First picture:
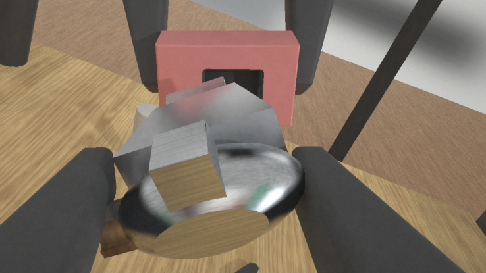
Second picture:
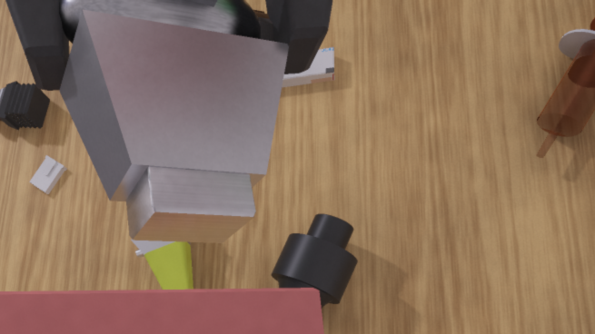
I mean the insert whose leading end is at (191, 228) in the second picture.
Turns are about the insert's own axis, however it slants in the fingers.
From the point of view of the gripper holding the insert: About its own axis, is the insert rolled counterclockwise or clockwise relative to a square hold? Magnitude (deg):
19° counterclockwise
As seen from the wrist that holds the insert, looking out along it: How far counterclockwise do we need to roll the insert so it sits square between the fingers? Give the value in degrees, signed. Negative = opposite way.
-19
